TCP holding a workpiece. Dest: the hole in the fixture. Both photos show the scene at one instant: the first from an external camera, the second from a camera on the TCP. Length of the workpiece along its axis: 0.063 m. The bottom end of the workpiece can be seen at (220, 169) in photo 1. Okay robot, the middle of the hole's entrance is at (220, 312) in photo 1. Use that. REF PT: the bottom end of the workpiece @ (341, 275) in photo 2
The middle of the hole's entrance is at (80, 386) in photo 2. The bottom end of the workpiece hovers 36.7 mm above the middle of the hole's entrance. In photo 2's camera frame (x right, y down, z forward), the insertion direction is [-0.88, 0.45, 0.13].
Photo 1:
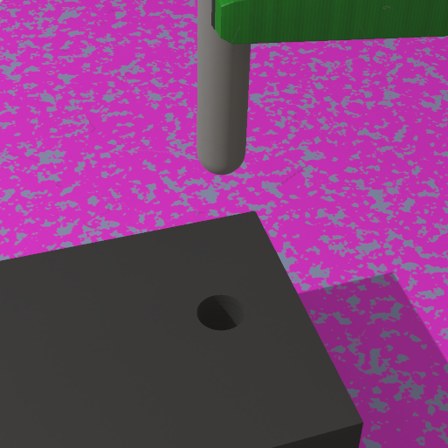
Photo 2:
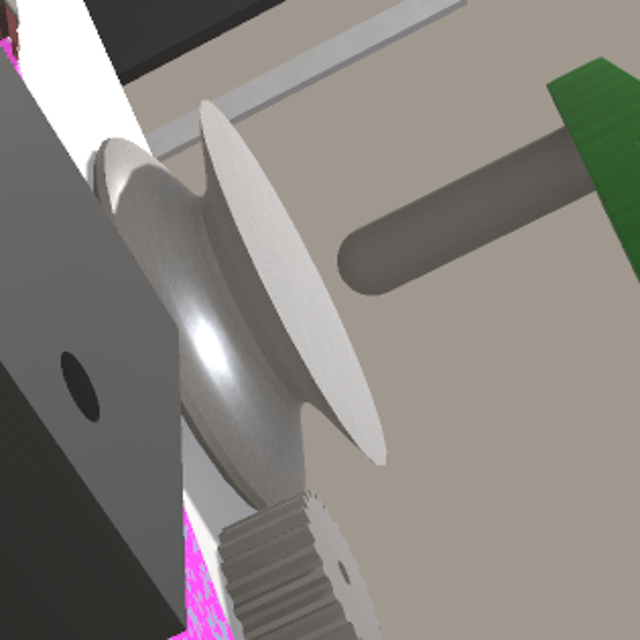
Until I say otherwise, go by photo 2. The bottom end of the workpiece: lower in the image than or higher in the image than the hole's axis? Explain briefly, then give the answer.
Leading end at (341, 275), hole at (80, 386)
Gap along the axis ≈ 36.7 mm
Pushed straight in, it lands at (89, 400)
Its miss has a component of 16.0 px down in the image
Scale that way ≈ 7.78 px/mm
Offset = 16.0 / 7.78 = 2.1 mm
Final answer: lower

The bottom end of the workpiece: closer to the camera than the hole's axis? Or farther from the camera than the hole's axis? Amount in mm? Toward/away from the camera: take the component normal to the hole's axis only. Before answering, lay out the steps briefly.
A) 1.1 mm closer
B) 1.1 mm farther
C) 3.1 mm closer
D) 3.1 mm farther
Photo 2: leading end at (341, 275), hole at (80, 386)
Photo 1: leading end at (220, 169), hole at (220, 312)
Let g be the gap along the axis, d the offset away from photo 2's camera, and s the offset downward in photo 2
s ≈ 2.1 mm
In photo 2 it looks 35.3 mm out along the axis: 0.95 g + 0.3 d = 35.3
In photo 1 it looks -0.8 mm across the axis (right is positive): -0.99 d + 0.14 s = -0.8
Solving: g = 36.8 mm, d = 1.1 mm
Final answer: B
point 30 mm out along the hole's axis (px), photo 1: (224, 204)
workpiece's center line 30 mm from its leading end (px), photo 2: (557, 169)
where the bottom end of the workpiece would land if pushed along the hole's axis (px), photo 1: (217, 304)
